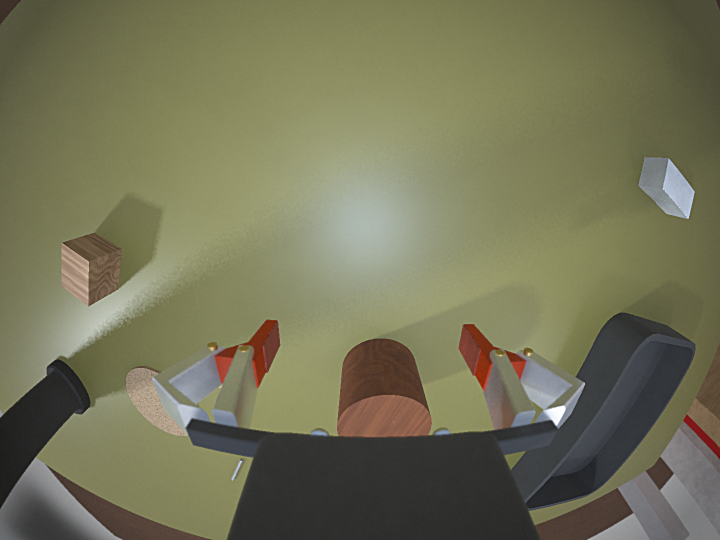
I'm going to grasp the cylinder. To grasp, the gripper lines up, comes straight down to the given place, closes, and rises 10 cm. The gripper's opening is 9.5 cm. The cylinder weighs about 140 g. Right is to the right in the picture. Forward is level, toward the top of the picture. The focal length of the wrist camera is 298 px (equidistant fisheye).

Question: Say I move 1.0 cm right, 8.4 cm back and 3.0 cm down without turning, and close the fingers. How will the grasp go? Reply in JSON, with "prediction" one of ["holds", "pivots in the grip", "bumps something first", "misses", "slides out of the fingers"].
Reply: {"prediction": "holds"}

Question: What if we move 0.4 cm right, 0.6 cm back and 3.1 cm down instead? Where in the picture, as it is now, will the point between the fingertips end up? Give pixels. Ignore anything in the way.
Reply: [375, 320]

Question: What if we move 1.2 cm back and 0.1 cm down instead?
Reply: [370, 355]
